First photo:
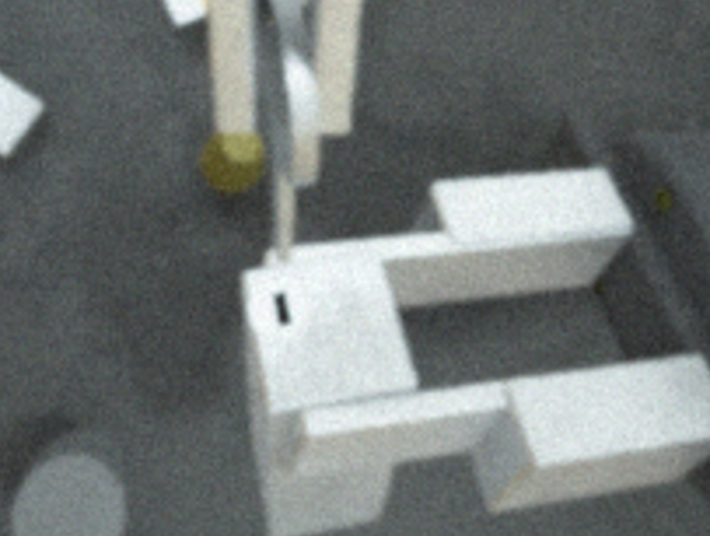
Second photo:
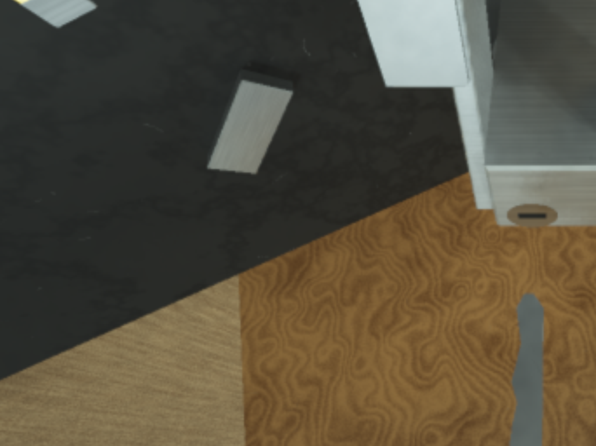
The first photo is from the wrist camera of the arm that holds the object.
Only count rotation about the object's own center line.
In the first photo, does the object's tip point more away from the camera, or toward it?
Away
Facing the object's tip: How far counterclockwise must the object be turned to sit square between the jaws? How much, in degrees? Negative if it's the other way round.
11
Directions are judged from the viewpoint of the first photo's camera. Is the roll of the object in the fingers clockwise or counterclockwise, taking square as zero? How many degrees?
Counterclockwise, 11°
